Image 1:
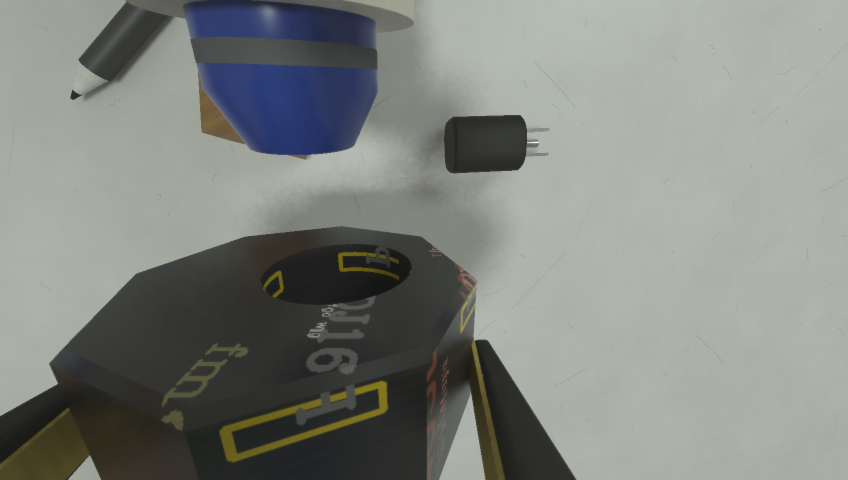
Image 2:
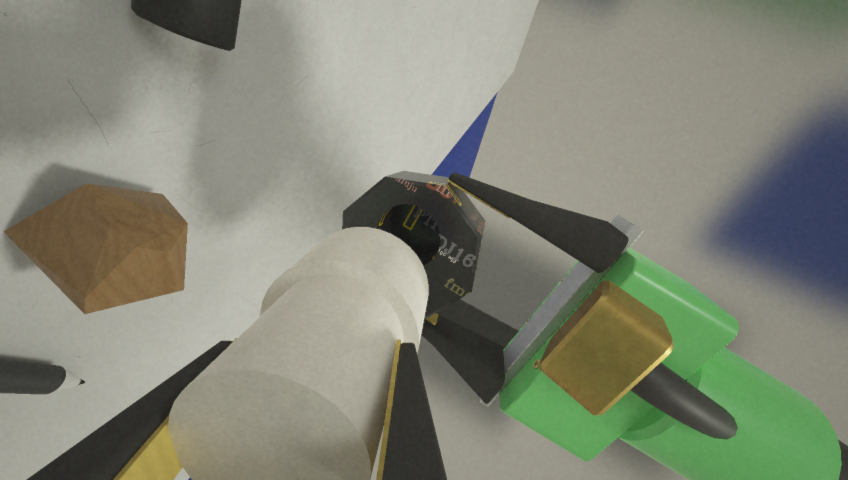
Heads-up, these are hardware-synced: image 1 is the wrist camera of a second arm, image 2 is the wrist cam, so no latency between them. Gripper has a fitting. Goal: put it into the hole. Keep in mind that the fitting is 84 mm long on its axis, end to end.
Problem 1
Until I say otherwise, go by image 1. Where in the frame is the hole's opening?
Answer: x=339, y=268

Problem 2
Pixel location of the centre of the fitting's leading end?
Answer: x=304, y=144

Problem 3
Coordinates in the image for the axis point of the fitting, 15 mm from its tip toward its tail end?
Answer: x=293, y=60

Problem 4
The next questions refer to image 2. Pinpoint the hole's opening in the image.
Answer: x=407, y=237

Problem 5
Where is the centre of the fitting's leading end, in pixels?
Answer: x=380, y=263

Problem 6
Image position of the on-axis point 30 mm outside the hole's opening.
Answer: x=386, y=257

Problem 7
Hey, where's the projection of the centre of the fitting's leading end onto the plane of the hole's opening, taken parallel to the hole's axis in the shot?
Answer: x=399, y=244

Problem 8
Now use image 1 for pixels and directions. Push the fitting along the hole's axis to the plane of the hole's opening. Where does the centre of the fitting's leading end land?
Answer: x=317, y=264

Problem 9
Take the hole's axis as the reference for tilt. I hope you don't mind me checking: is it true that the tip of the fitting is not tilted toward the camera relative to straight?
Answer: Yes

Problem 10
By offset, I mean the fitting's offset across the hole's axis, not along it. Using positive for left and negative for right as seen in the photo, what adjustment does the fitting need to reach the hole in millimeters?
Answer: -5 mm

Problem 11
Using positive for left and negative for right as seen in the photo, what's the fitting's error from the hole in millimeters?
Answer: +5 mm

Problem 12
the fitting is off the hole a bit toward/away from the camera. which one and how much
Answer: away, 4 mm

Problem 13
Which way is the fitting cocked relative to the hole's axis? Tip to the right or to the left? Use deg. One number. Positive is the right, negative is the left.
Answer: 1
